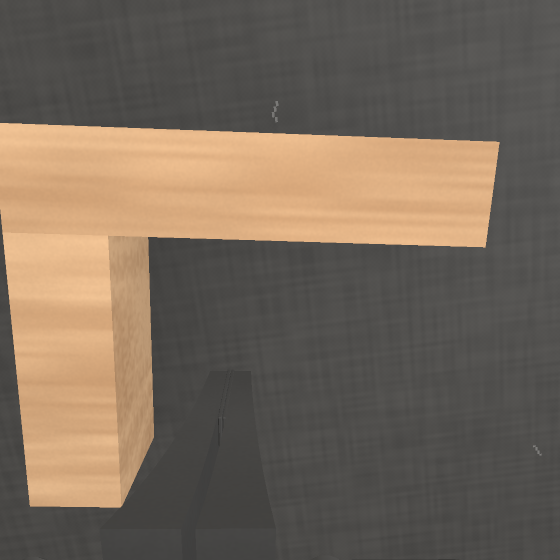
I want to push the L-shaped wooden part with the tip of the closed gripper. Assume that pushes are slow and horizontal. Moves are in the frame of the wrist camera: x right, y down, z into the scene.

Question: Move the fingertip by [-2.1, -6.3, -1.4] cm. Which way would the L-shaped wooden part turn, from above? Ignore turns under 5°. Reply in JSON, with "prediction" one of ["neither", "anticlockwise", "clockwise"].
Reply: {"prediction": "neither"}

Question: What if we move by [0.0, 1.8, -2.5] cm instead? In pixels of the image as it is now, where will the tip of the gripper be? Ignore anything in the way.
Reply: [218, 505]
